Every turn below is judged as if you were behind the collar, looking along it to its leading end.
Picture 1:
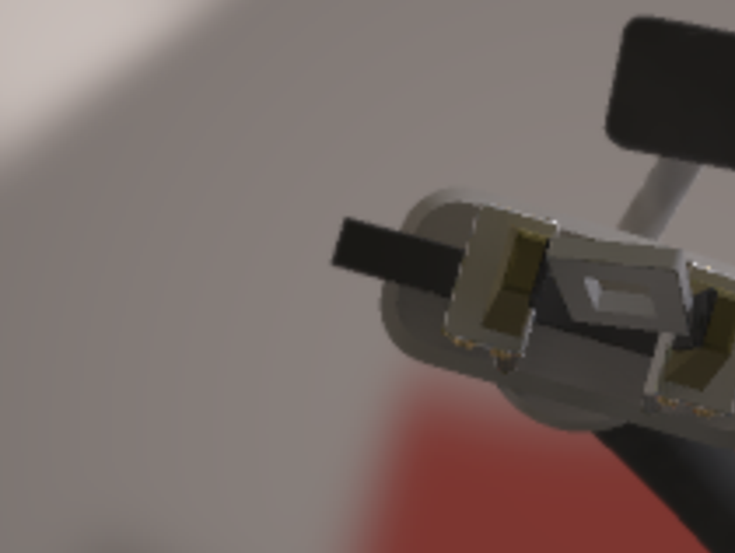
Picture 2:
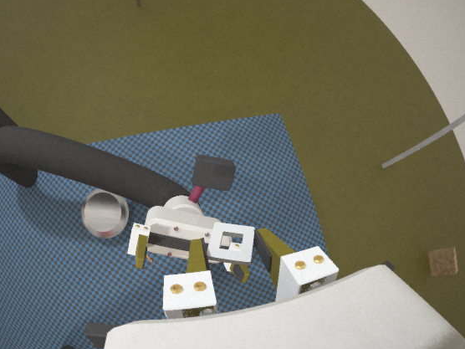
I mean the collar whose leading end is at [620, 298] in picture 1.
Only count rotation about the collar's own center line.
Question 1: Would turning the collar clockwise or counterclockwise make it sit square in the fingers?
Counterclockwise
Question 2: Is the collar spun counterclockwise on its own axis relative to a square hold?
No
